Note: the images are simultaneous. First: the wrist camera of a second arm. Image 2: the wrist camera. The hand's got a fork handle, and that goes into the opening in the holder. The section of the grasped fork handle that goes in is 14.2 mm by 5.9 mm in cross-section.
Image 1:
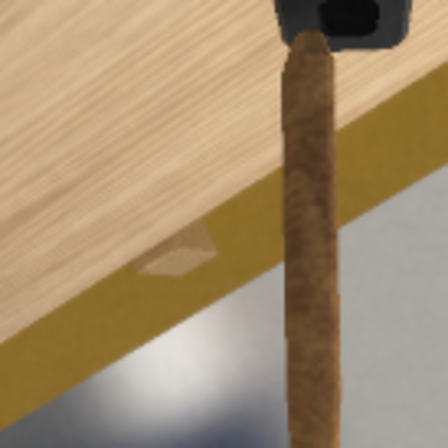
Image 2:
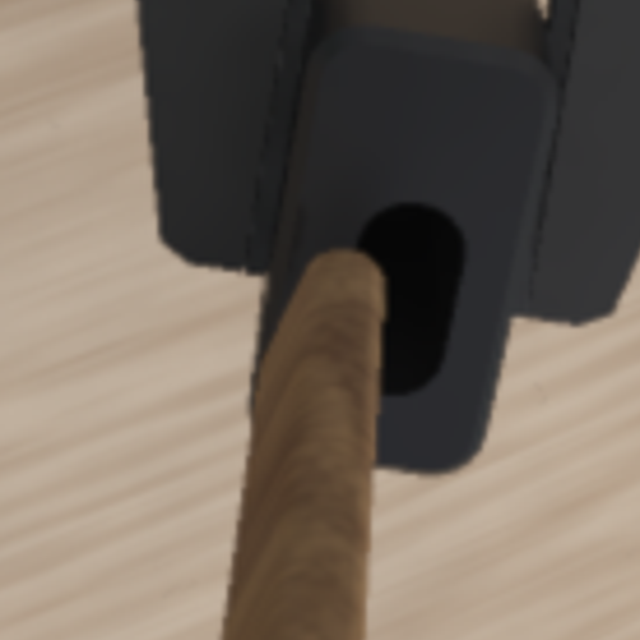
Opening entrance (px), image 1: (348, 18)
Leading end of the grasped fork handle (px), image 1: (306, 40)
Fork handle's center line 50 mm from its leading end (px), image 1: (312, 398)
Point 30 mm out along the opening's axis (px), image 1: (356, 229)
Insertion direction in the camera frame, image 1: [-0.04, -0.99, 0.13]
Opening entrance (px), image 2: (401, 301)
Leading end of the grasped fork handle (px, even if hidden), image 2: (322, 306)
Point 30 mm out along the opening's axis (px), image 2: (404, 495)
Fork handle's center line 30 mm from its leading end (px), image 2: (301, 519)
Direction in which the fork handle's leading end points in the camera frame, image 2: [0.06, -0.41, 0.91]
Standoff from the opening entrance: 2.8 mm
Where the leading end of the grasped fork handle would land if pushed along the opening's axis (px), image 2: (323, 290)
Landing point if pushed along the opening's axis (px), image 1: (305, 20)
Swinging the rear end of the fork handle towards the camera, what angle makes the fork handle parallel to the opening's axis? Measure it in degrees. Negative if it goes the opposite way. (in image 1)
2.4
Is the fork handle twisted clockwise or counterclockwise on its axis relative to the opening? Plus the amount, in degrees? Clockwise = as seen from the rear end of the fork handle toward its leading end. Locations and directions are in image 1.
Clockwise, 13.9 degrees
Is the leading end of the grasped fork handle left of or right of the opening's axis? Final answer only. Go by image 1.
Left
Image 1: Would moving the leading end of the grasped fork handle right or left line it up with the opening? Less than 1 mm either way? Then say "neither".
Right
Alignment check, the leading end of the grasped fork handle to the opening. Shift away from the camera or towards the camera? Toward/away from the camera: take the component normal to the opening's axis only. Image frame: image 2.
Away
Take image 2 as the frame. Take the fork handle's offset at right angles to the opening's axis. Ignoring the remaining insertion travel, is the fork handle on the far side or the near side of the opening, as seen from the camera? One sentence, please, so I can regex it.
It is on the near side.
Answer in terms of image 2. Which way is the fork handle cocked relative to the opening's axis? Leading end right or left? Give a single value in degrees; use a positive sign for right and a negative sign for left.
1.2
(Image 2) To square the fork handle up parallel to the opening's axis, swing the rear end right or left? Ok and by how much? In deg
Right, 1.2 degrees
